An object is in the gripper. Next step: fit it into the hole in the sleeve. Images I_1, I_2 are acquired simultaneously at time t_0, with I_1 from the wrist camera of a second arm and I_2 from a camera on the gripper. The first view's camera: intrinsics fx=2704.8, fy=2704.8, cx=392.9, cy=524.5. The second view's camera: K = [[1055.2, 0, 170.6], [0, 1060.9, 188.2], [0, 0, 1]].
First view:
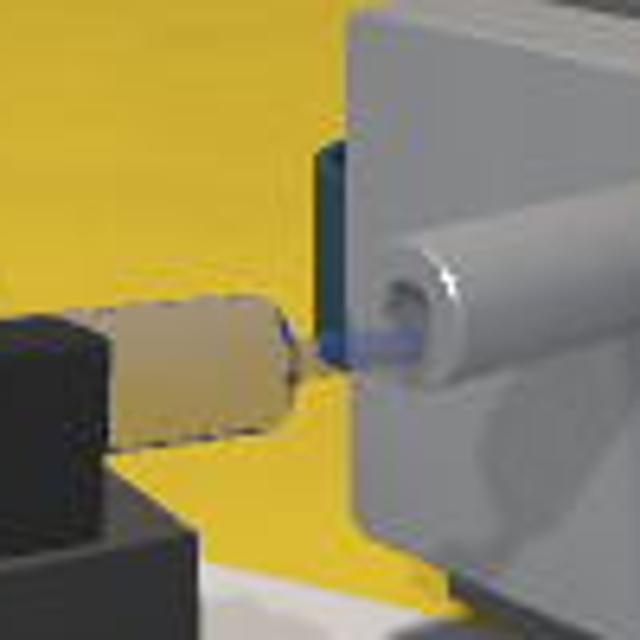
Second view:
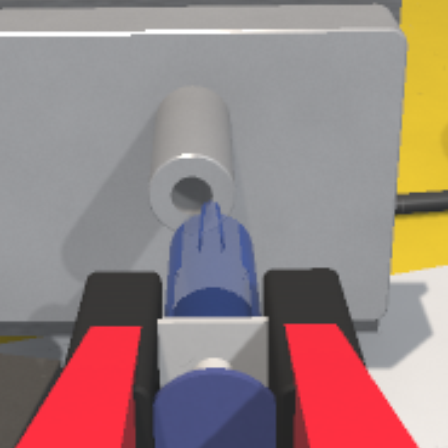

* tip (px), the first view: [412, 344]
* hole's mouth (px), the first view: [408, 315]
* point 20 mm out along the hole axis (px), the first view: [263, 352]
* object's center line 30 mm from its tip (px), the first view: [186, 371]
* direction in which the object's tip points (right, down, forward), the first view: [0.76, -0.13, 0.64]
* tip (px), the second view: [210, 210]
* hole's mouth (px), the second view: [191, 195]
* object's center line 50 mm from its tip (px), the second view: [212, 325]
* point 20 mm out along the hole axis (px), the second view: [191, 244]
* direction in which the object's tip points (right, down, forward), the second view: [0.03, -0.31, 0.95]
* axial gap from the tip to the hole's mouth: 2.6 mm
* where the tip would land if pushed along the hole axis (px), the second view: [210, 204]
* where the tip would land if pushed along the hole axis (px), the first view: [430, 339]
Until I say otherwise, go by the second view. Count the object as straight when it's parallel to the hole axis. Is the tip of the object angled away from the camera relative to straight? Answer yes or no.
yes
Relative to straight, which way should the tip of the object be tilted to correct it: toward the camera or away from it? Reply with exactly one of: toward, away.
toward
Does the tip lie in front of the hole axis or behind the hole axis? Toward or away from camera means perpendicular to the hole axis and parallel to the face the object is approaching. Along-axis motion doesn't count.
behind
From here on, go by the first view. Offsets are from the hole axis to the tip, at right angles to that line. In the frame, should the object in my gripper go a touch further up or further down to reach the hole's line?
up
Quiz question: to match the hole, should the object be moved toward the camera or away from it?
Away from it
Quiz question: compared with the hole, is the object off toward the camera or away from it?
Toward it
